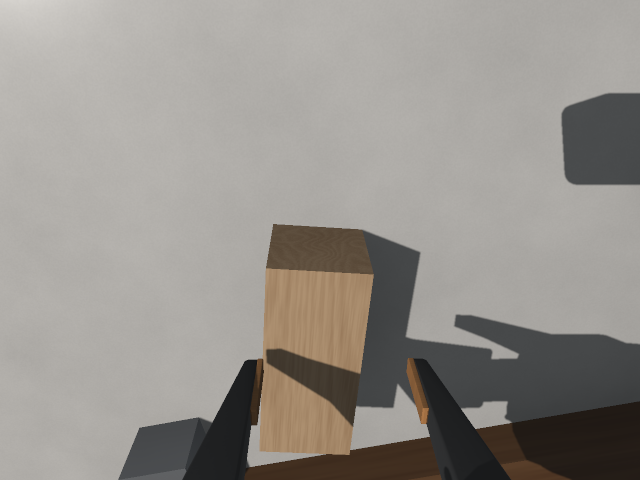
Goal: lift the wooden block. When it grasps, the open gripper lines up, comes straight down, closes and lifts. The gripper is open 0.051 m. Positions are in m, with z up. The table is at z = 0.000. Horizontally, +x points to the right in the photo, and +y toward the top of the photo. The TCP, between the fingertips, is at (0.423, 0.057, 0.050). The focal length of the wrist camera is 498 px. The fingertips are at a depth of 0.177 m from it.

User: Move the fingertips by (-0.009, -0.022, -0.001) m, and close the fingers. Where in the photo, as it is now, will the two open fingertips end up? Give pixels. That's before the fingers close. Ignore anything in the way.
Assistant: (243, 412) and (379, 411)

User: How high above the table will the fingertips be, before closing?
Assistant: 0.049 m

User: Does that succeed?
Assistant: No.

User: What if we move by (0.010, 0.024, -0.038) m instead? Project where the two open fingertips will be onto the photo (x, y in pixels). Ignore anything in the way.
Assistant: (294, 255) and (419, 255)

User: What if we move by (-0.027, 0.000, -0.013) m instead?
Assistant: (195, 343) and (330, 343)

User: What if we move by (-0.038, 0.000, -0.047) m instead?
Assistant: (185, 298) and (302, 297)

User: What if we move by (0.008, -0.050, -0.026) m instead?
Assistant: (292, 419) and (406, 418)
